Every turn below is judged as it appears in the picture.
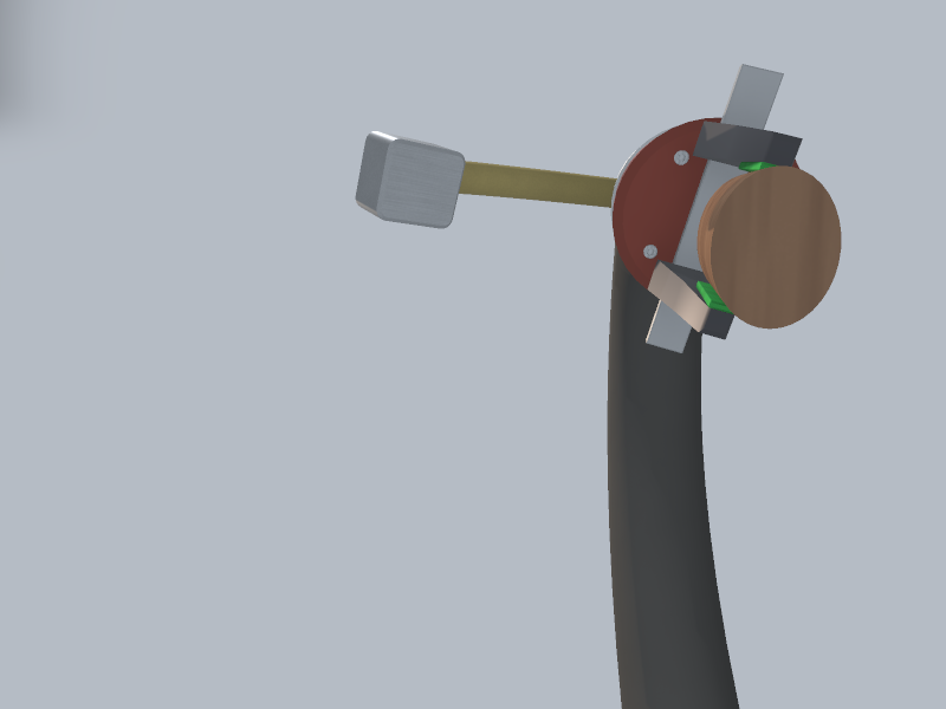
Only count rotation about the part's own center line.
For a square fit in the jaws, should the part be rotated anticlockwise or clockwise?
Clockwise
